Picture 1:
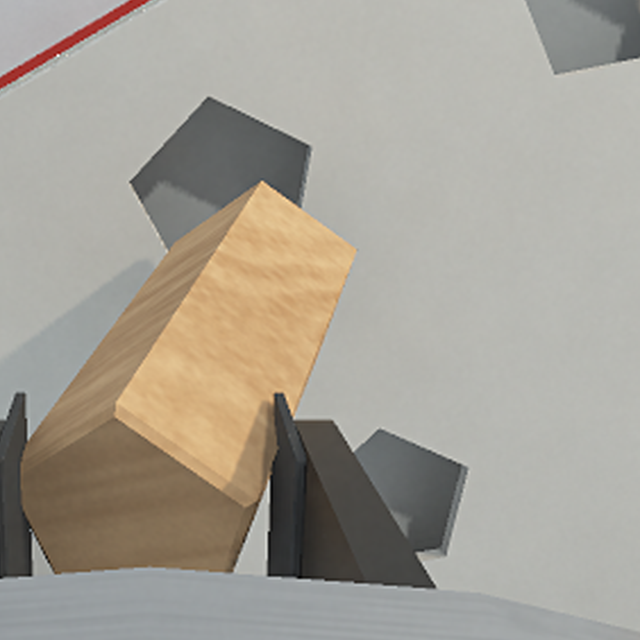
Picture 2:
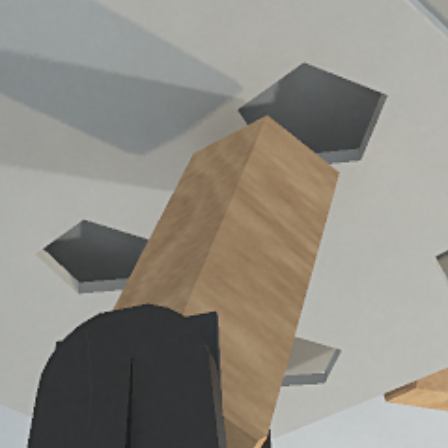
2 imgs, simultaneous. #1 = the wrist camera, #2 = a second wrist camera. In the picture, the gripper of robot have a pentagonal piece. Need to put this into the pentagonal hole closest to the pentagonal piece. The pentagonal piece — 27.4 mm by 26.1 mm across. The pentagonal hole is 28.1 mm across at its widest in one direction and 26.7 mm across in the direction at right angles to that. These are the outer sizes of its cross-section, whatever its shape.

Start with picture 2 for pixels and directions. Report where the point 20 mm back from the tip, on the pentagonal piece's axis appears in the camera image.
(241, 241)
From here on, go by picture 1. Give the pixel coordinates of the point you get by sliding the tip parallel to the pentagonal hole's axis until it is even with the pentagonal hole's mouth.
(260, 260)
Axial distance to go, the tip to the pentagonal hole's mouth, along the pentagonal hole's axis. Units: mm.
6.8 mm
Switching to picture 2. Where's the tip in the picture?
(265, 180)
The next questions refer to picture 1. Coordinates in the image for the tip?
(265, 271)
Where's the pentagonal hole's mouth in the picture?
(224, 194)
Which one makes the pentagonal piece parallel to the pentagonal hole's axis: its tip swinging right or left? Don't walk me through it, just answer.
Left
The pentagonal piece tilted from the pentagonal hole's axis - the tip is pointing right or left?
Right
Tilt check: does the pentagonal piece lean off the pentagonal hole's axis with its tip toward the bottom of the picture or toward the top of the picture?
Up
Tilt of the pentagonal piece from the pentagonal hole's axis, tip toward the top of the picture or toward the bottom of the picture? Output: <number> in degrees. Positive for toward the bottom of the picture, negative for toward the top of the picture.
-9
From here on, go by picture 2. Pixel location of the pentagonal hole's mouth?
(310, 122)
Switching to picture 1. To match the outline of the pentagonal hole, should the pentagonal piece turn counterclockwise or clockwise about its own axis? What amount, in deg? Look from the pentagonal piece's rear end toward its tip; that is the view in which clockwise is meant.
7° counterclockwise
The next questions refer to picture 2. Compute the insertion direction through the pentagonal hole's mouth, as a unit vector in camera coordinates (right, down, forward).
[0.04, -0.79, 0.61]
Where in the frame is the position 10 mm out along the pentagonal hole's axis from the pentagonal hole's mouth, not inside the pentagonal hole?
(313, 162)
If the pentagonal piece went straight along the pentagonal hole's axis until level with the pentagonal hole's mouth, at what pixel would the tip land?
(264, 153)
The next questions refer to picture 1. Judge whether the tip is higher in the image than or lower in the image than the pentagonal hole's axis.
Lower
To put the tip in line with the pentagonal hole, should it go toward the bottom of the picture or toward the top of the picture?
Up
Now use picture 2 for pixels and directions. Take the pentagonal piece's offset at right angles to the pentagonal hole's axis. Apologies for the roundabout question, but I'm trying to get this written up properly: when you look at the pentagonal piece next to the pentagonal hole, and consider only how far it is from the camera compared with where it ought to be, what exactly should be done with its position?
Move it closer to the camera
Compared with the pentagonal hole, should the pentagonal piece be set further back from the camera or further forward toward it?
Further forward
